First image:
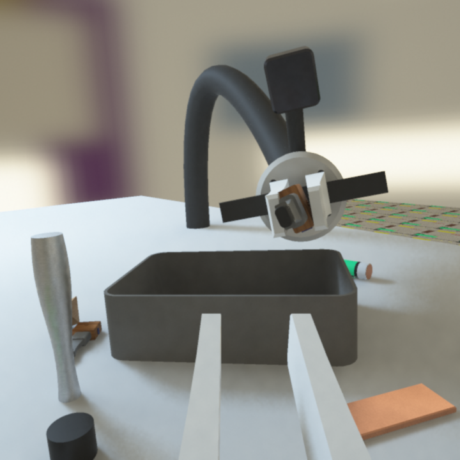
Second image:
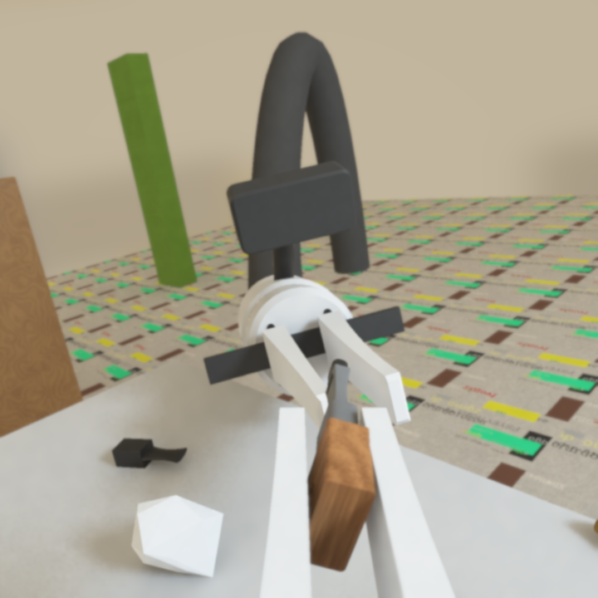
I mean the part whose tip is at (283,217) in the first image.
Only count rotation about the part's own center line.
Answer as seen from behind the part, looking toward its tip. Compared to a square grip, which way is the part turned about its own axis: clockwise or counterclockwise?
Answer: clockwise
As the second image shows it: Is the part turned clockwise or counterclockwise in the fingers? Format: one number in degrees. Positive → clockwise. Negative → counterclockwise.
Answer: 14
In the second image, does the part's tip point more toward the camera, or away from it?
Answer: away
